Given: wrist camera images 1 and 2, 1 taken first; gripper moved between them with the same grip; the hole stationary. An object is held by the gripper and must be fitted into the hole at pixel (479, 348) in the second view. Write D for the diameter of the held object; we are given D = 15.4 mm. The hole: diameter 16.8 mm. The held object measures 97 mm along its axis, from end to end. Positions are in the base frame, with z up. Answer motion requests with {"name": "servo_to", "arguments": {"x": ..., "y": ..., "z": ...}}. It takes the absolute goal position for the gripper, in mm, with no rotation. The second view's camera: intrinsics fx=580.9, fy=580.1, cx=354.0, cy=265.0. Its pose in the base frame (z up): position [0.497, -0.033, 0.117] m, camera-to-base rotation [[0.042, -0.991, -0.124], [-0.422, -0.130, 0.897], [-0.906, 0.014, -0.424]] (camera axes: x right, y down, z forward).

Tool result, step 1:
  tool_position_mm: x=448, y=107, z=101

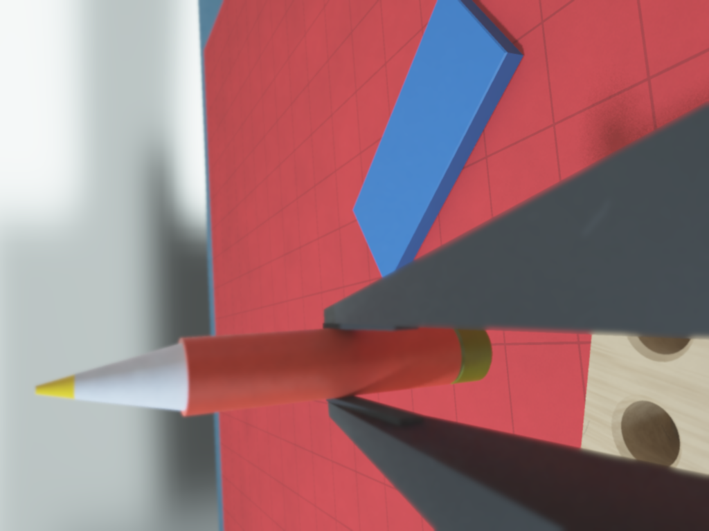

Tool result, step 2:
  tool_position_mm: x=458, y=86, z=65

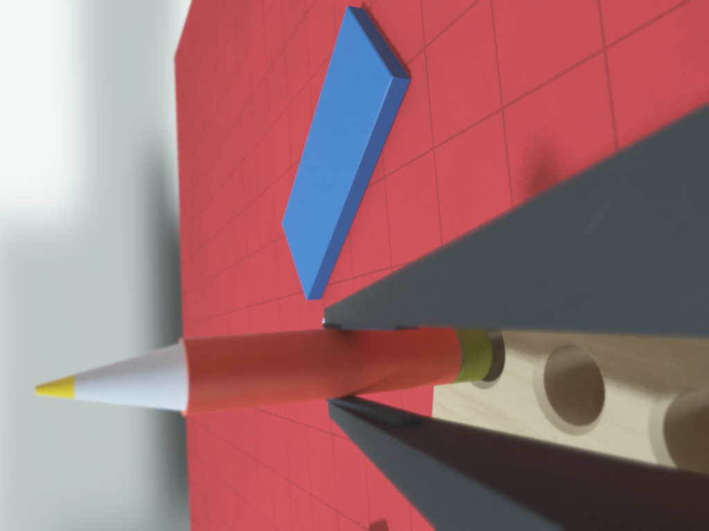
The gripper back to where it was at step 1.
{"name": "servo_to", "arguments": {"x": 448, "y": 107, "z": 101}}
